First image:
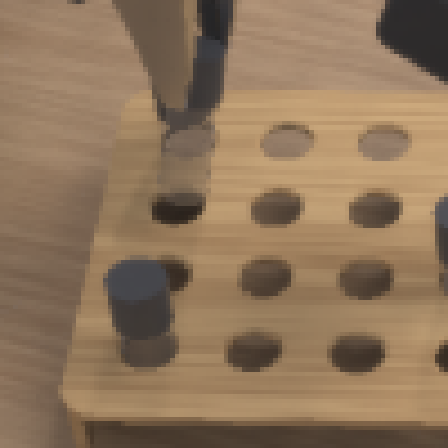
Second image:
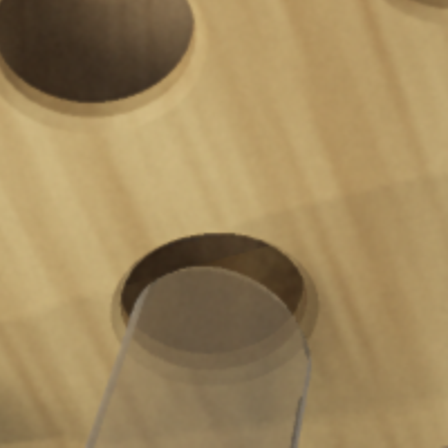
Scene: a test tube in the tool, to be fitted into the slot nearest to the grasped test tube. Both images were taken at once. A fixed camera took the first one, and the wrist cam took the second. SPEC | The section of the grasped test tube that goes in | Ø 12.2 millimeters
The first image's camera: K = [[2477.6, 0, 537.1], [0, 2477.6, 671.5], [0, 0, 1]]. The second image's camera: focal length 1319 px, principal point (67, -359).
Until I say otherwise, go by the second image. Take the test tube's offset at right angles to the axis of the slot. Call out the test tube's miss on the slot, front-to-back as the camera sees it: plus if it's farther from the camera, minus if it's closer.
-2.3 mm
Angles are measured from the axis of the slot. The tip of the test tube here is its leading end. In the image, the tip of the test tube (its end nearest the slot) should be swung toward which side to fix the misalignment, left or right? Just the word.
left
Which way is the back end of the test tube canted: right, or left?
It's canted left.
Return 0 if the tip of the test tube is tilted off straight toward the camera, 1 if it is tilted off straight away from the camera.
1
